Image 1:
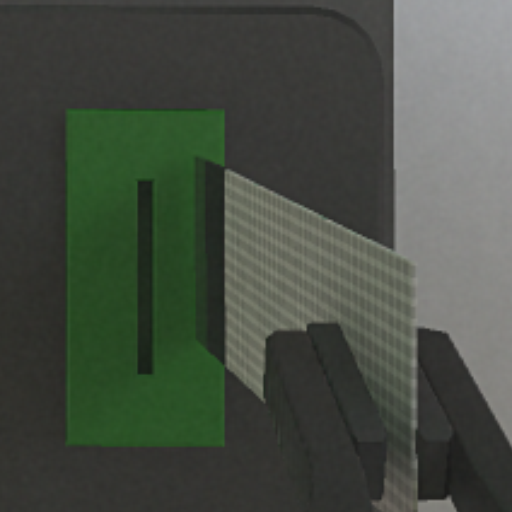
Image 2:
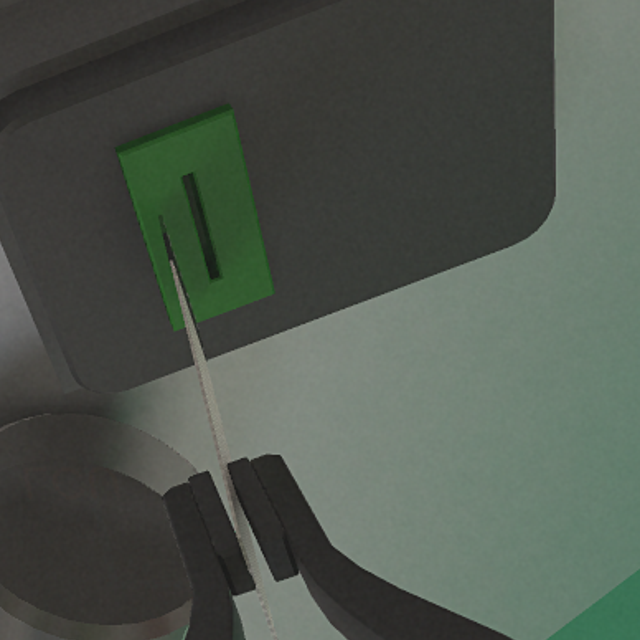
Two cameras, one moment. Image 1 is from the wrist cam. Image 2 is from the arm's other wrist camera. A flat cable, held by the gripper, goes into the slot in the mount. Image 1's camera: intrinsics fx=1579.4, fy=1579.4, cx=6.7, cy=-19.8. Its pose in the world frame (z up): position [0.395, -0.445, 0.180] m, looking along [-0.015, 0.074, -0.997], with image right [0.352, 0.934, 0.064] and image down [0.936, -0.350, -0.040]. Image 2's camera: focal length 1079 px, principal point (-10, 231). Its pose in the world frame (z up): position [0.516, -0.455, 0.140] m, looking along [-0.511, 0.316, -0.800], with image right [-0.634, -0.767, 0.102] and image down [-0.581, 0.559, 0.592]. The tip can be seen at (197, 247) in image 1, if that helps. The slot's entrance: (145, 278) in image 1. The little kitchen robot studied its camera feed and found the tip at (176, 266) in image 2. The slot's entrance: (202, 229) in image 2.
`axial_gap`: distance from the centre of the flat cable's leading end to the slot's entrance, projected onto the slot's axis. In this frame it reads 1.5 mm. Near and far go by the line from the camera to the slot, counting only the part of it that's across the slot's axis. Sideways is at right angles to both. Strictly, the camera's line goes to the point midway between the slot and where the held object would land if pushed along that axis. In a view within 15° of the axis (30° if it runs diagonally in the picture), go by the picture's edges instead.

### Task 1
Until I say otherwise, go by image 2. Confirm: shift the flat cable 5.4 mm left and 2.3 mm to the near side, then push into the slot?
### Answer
No. That move goes the wrong way. Swing the flat cable's tail end 8 deg right and 5 deg to the far side, pivoting on its tip. Move the flat cable 5.4 mm right and 2.3 mm to the near side. Then guide it straight in.
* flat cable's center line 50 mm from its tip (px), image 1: (398, 390)
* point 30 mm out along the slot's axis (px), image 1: (174, 334)
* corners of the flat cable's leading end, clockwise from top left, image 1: (194, 157), (199, 157), (201, 336), (195, 337)
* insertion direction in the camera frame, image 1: [0.01, 0.04, 1.00]
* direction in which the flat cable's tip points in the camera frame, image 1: [-0.14, -0.02, 0.99]
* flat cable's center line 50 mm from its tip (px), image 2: (254, 573)
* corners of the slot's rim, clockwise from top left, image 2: (182, 177), (193, 173), (221, 277), (211, 281)
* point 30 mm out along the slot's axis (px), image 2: (291, 381)
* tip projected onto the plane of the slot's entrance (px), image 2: (173, 260)
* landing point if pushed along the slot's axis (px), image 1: (195, 245)
